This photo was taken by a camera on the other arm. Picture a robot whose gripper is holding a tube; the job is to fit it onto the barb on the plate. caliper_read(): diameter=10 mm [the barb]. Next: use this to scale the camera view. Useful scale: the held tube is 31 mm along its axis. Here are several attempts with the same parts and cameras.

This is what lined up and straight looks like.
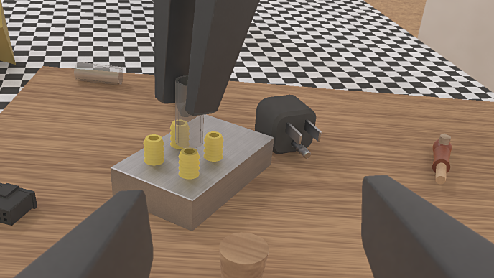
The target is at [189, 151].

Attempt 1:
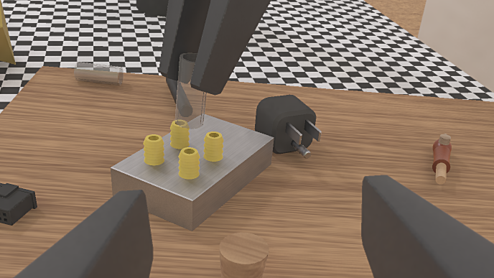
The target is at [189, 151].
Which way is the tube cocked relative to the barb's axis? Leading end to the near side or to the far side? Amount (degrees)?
Near side, 1 degree
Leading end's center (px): [189, 122]
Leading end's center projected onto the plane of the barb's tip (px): [188, 153]
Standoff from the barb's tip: 16 mm

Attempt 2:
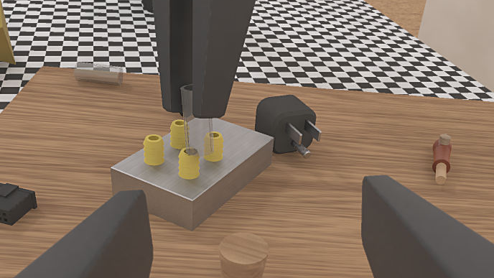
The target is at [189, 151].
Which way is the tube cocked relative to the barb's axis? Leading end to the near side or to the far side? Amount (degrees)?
Near side, 9 degrees
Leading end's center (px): [200, 151]
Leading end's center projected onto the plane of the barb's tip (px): [200, 153]
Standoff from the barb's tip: 1 mm

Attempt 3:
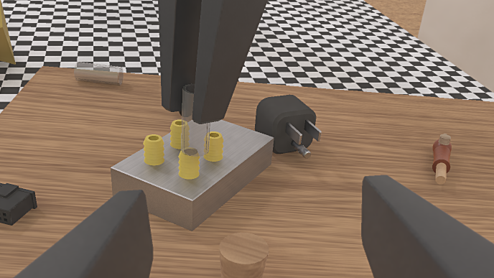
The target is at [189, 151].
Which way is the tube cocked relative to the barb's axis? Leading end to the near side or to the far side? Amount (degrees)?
Near side, 1 degree
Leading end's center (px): [195, 150]
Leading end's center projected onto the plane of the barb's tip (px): [194, 153]
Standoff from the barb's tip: 2 mm

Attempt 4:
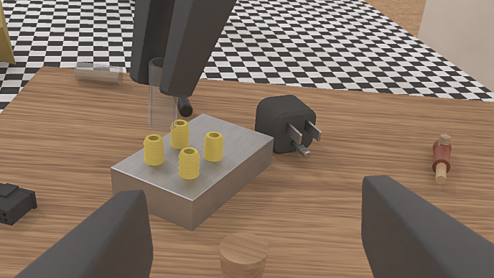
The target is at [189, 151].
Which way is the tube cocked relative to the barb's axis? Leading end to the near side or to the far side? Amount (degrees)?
Far side, 2 degrees
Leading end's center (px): [162, 124]
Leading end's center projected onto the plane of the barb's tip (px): [162, 143]
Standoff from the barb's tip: 10 mm

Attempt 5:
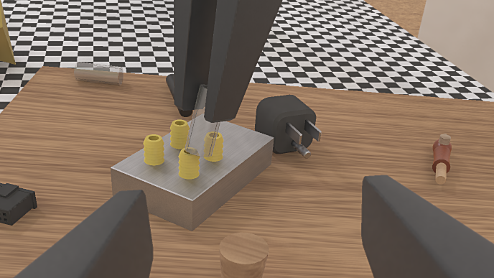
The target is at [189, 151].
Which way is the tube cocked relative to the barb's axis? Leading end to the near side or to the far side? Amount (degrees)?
Near side, 13 degrees
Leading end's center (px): [198, 152]
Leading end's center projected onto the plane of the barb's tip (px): [198, 156]
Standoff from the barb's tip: 2 mm

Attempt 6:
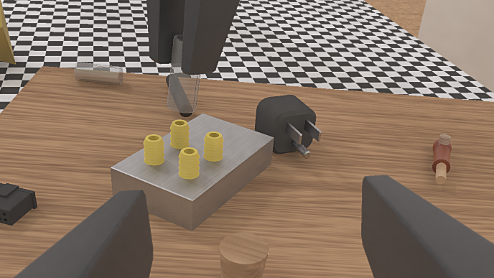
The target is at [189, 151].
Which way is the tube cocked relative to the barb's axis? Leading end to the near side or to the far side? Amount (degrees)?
Near side, 4 degrees
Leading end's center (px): [181, 107]
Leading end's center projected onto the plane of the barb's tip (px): [181, 155]
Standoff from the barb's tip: 24 mm

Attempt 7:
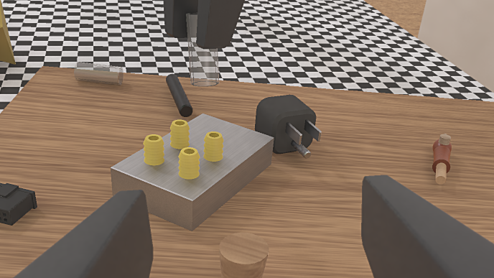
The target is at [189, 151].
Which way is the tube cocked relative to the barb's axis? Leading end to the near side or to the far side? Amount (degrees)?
Near side, 11 degrees
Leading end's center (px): [205, 83]
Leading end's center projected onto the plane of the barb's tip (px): [203, 143]
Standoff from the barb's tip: 31 mm
